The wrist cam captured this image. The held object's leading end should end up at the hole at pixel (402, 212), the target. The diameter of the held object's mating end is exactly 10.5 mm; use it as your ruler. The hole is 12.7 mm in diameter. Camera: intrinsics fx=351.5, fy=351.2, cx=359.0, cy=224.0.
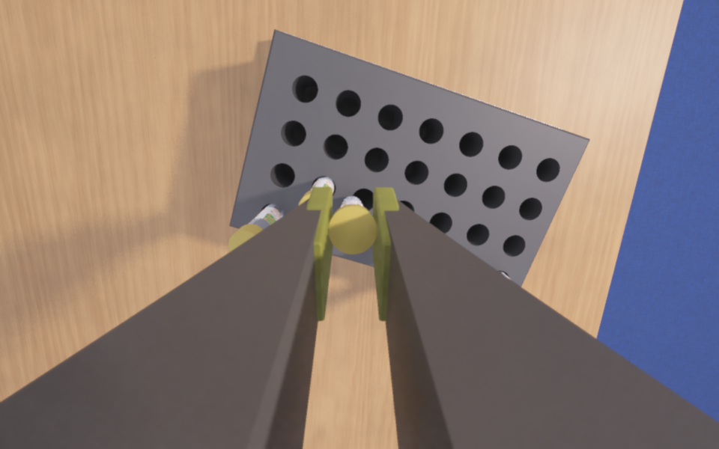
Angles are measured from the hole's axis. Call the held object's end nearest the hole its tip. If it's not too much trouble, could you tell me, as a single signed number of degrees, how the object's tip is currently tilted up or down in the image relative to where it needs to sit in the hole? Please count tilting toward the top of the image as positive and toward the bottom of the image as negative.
-8°

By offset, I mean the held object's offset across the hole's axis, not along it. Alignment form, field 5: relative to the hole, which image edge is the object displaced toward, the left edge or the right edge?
Left edge

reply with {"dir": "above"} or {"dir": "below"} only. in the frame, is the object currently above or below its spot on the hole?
{"dir": "above"}

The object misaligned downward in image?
No

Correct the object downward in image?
Yes
